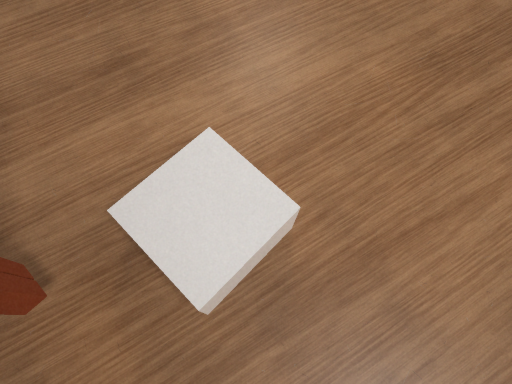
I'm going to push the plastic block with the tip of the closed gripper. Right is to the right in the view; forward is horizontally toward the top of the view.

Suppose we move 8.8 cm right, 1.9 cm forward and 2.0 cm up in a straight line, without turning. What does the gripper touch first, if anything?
Nothing
